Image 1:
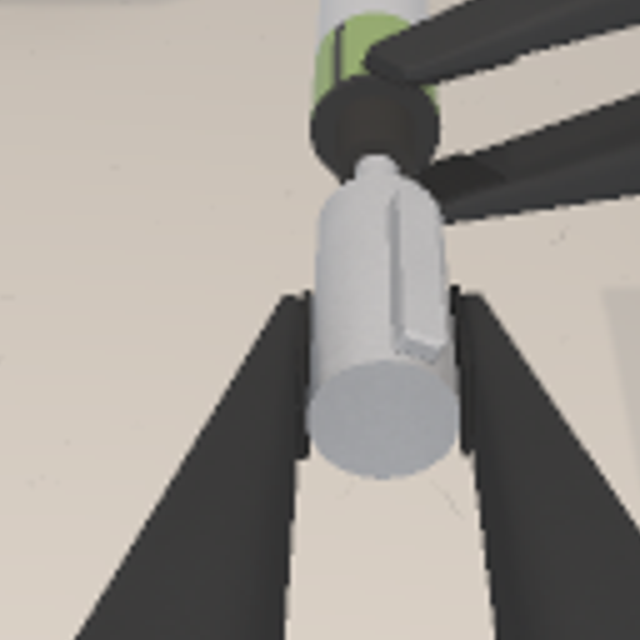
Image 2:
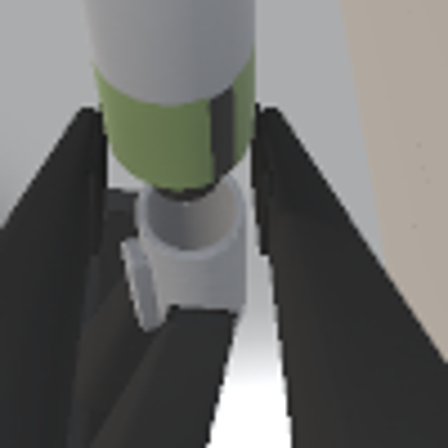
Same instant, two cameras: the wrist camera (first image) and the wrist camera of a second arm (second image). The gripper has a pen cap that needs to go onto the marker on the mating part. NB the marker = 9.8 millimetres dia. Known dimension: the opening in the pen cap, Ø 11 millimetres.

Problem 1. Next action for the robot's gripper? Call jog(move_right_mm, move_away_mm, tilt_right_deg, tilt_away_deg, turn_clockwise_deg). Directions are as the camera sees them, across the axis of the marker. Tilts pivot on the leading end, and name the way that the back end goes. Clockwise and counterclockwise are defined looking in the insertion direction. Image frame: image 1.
jog(-0.3, -0.3, 0, 0, 0)
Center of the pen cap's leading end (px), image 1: (380, 226)
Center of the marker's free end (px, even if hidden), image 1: (376, 203)
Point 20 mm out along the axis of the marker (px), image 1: (378, 307)
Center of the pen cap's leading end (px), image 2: (190, 209)
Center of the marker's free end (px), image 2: (186, 191)
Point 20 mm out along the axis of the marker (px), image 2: (193, 255)
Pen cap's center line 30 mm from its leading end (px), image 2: (198, 294)
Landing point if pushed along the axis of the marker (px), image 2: (189, 193)
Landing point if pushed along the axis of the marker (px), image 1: (379, 205)
